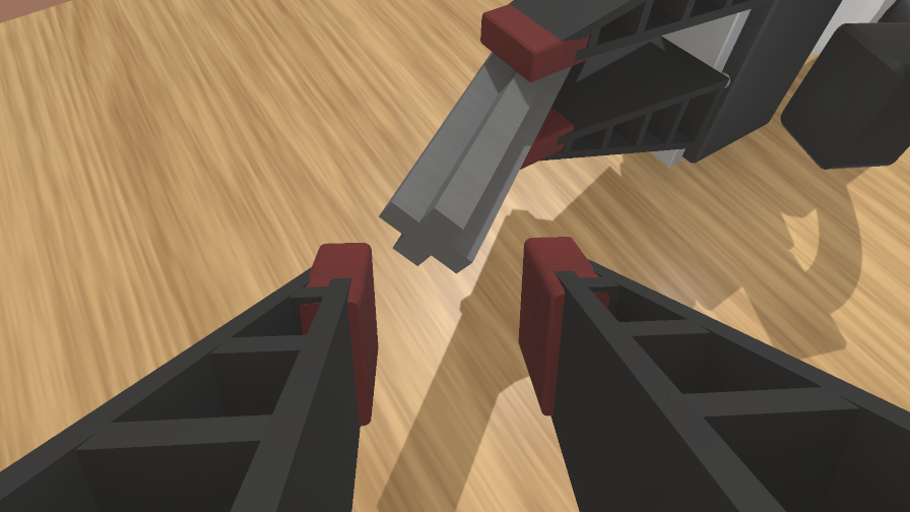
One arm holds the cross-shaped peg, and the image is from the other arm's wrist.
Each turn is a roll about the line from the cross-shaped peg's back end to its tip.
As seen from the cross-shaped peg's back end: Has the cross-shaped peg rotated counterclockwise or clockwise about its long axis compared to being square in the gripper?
Counterclockwise

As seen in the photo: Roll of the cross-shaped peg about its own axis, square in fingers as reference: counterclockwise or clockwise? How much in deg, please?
31 degrees clockwise

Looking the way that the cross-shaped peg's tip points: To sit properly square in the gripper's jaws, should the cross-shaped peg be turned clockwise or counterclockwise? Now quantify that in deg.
31 degrees clockwise
